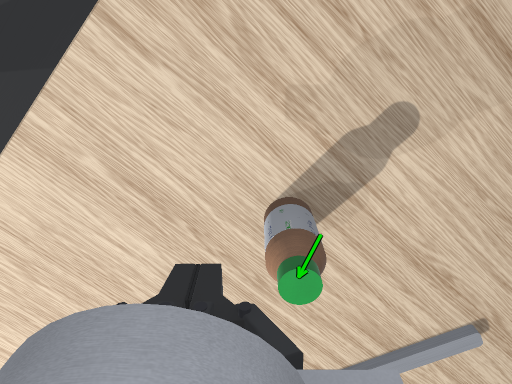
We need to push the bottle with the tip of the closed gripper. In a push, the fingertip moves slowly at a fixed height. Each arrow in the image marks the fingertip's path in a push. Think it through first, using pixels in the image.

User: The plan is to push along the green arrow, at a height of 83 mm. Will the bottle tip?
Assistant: Center of mass: [292, 243]
Path: [320, 235] to [298, 276]
The push is 83 mm up, and the edge of the base is 21 mm past the center of mass.
Tipping takes table friction over about 0.3, and most tables have more.
Answer: Yes
